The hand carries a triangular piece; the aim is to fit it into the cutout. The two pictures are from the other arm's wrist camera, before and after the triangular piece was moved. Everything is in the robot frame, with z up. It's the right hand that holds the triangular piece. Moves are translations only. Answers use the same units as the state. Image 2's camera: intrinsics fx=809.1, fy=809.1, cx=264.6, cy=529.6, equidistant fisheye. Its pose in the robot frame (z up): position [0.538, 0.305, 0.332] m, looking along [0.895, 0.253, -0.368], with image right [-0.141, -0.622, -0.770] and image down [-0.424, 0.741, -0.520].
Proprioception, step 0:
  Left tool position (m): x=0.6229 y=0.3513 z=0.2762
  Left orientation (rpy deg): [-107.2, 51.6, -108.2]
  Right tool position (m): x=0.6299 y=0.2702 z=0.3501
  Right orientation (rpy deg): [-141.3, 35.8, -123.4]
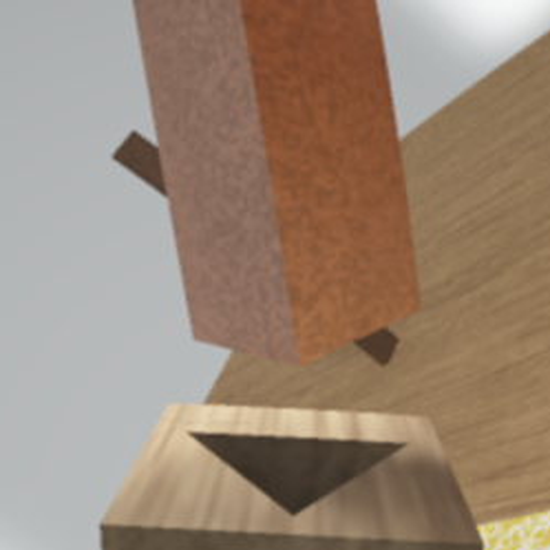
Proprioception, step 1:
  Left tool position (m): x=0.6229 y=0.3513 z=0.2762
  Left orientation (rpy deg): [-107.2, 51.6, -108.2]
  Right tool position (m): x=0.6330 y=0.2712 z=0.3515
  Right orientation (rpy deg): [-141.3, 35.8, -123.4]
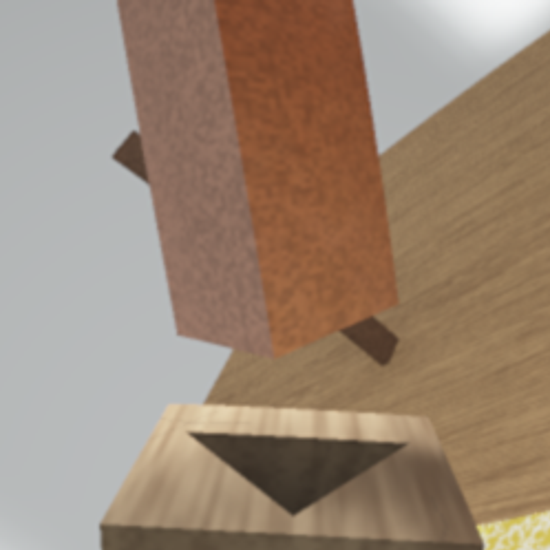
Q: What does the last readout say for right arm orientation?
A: [-141.3, 35.8, -123.4]

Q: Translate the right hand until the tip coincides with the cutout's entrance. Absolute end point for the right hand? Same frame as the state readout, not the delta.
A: x=0.6319 y=0.2819 z=0.3410
